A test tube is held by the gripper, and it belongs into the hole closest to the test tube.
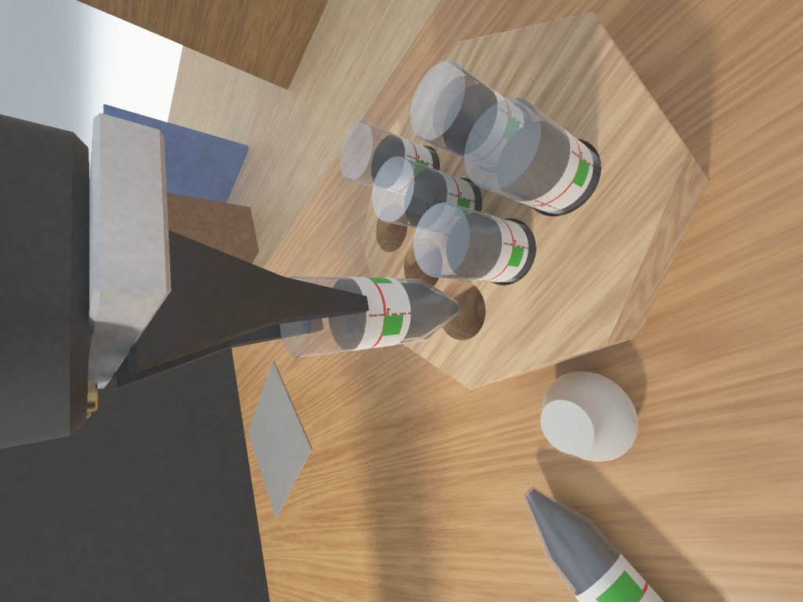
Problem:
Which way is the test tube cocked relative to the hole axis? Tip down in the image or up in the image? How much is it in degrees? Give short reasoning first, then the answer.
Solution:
Tip at [455, 307]
30 mm back along its center line: [399, 311]
If it were straight, that would be at [402, 308]
The difference has a component of 2.1 px down in the image
At about 2.77 px/mm, that's 2.1 / 2.77 = 0.8 mm
Its tail end leans asin(0.8 / 30) = 2° that way, so its tip points up in the image
=> 2° up
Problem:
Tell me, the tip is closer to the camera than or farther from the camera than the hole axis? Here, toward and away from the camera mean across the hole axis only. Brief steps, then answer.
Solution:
Tip at [455, 307], hole at [460, 310]
Gap along the axis ≈ 8.0 mm
Pushed straight in, it lands at [467, 307]
Its miss has a component of 6.9 px closer to the camera
Scale that way ≈ 1.84 px/mm
Offset = 6.9 / 1.84 = 3.8 mm
=> Closer
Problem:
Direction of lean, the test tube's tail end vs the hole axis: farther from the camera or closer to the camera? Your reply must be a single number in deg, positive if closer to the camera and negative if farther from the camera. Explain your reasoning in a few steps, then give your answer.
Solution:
Tip at [455, 307]
30 mm back along its center line: [399, 311]
If it were straight, that would be at [402, 308]
The difference has a component of 2.9 px farther from the camera
At about 1.86 px/mm, that's 2.9 / 1.86 = 1.6 mm
Its tail end leans asin(1.6 / 30) = 3° that way, so its tip points closer to the camera
=> -3
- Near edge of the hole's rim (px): [485, 309]
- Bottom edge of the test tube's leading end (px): [455, 315]
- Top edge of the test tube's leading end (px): [454, 300]
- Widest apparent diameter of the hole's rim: 60 px
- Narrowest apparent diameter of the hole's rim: 47 px
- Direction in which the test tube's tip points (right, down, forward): [0.77, -0.02, 0.63]
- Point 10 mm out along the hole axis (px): [445, 310]
